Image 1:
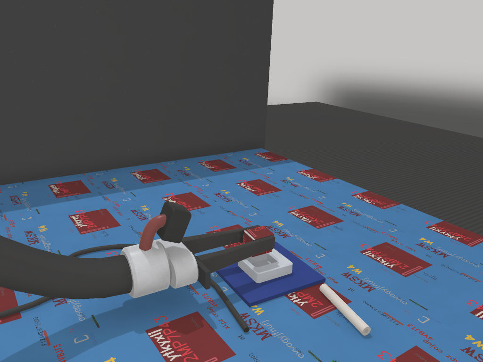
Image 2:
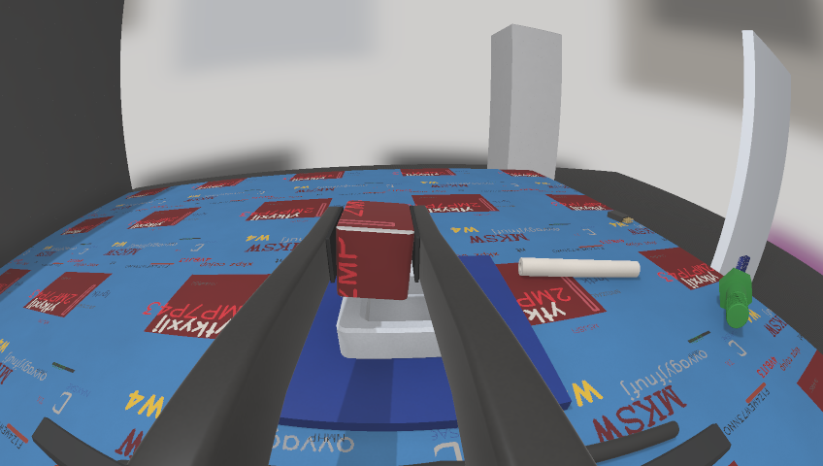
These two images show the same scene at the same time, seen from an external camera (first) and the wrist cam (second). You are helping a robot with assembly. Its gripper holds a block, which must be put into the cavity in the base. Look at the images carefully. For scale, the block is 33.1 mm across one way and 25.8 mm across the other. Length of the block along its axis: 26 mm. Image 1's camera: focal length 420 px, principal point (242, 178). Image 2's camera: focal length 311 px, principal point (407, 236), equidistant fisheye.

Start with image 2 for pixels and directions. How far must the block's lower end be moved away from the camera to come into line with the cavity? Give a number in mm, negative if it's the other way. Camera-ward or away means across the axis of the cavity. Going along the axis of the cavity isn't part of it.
0.9
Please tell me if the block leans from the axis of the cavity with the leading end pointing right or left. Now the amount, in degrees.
Left, 5.2°
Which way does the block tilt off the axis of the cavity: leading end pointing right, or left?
Left
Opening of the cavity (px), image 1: (261, 258)
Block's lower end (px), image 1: (257, 249)
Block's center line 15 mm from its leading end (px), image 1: (258, 239)
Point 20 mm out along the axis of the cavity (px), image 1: (262, 245)
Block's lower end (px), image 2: (373, 275)
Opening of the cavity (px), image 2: (399, 292)
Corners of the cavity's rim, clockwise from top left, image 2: (370, 273), (427, 272), (436, 316), (364, 318)
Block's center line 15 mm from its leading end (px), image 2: (375, 241)
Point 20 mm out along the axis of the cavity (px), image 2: (398, 249)
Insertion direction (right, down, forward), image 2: [0.00, 0.92, 0.39]
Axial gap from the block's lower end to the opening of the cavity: 9.1 mm
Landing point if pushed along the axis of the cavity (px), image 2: (374, 294)
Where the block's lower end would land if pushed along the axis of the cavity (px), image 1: (256, 255)
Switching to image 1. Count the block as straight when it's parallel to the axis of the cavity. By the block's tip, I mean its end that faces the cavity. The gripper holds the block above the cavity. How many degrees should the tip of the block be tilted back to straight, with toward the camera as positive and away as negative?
+4.3°
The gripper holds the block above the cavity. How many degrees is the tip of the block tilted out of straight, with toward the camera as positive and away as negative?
-4.3°
